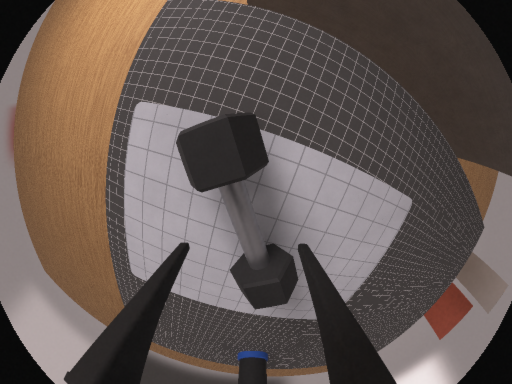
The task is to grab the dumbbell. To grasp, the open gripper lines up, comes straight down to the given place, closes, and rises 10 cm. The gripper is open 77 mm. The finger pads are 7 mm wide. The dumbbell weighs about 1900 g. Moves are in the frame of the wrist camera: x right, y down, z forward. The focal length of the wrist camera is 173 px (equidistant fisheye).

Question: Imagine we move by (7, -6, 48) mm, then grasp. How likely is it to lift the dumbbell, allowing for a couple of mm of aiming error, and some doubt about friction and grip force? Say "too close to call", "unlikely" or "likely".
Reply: too close to call

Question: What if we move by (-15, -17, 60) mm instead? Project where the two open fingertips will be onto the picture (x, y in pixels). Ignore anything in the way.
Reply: (196, 212) and (270, 213)

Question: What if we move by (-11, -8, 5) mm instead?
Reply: (177, 232) and (280, 235)
